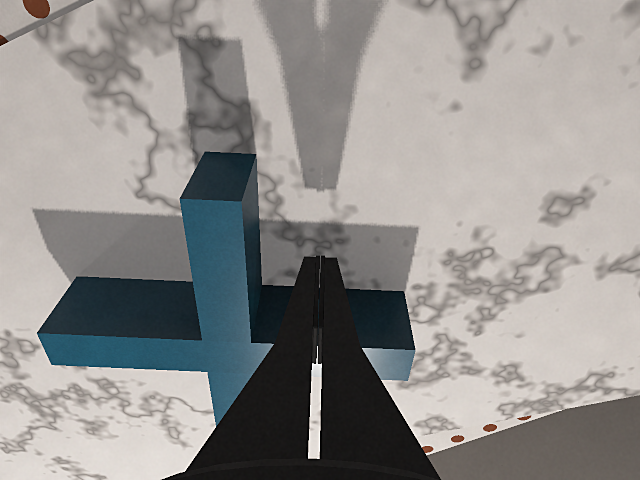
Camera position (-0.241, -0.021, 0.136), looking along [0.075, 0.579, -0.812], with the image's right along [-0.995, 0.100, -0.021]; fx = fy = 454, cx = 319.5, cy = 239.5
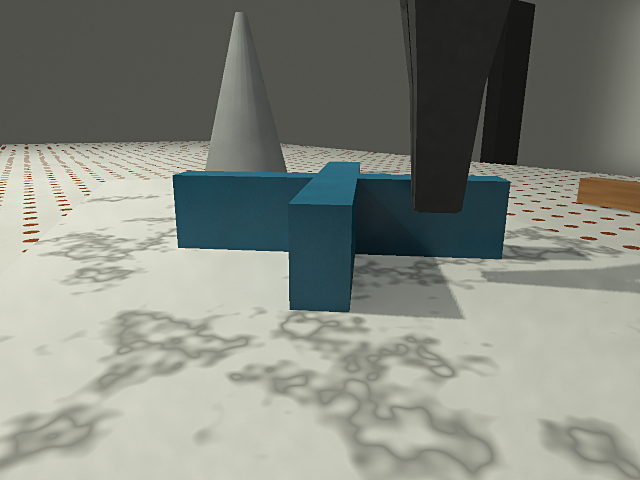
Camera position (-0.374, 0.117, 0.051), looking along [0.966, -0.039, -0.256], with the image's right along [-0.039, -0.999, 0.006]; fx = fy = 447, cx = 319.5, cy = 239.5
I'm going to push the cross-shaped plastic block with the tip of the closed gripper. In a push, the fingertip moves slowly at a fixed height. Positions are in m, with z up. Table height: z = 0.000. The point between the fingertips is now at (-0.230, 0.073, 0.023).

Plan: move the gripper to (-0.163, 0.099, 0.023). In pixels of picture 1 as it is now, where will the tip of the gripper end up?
(147, 338)

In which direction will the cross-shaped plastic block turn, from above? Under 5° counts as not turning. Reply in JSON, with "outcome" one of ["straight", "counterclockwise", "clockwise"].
{"outcome": "counterclockwise"}
